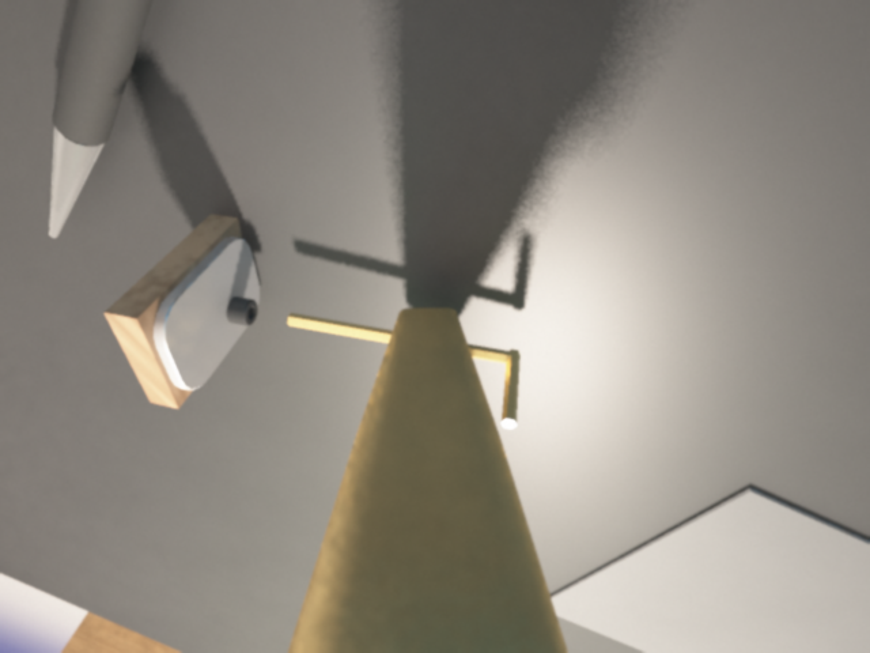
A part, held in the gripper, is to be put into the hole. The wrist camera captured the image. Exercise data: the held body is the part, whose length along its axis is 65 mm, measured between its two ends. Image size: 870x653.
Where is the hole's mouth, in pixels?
(251, 312)
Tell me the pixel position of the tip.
(289, 318)
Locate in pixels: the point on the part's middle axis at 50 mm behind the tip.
(464, 349)
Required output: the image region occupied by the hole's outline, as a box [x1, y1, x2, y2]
[247, 305, 255, 320]
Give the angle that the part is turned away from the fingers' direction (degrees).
80.1°
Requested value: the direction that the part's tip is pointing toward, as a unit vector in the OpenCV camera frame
[-0.98, -0.17, 0.08]
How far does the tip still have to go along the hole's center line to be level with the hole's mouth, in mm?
11 mm
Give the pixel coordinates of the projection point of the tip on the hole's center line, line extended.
(288, 320)
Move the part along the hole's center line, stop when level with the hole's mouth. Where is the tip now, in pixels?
(252, 311)
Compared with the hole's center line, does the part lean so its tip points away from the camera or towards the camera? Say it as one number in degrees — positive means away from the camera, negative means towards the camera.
-4.1
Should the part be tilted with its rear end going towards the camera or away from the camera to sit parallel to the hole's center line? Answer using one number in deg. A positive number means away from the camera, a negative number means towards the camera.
-4.1
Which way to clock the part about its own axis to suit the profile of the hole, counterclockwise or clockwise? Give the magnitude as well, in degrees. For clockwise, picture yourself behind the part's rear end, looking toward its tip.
Hard to tell from this view: probably between 23.0° clockwise and 25.0° counterclockwise. I'd look again from closer, or from another side.
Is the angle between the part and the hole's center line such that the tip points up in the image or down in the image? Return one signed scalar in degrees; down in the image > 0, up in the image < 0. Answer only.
0.9
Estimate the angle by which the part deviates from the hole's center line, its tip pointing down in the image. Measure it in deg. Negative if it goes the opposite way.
0.9
